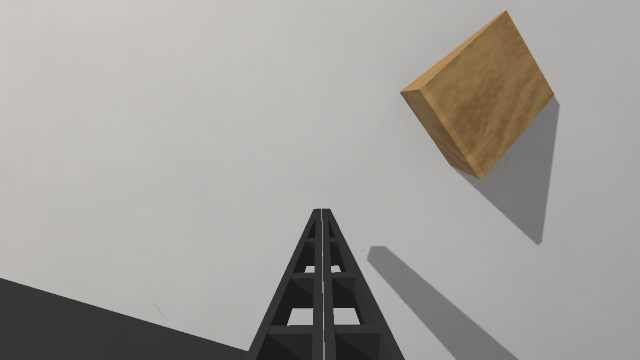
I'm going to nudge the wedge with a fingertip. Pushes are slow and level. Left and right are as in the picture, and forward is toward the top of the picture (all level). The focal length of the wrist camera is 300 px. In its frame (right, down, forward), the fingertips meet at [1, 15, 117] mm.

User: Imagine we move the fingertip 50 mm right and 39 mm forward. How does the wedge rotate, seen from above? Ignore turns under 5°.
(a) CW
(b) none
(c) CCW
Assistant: b
